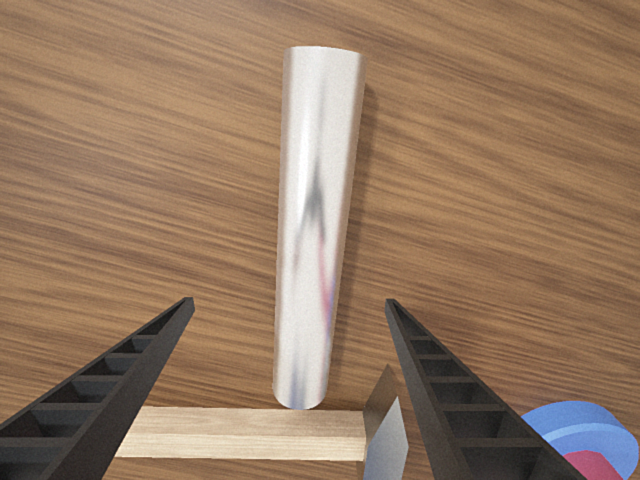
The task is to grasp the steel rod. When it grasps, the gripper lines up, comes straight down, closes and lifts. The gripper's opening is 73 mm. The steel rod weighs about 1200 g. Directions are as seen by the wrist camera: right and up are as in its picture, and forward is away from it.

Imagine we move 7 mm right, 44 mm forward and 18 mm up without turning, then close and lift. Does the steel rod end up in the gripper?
Yes

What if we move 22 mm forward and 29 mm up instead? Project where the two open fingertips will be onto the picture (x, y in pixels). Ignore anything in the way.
[214, 228] and [374, 230]

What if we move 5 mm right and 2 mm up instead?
[207, 298] and [397, 299]

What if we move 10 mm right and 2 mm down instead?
[221, 308] and [412, 309]
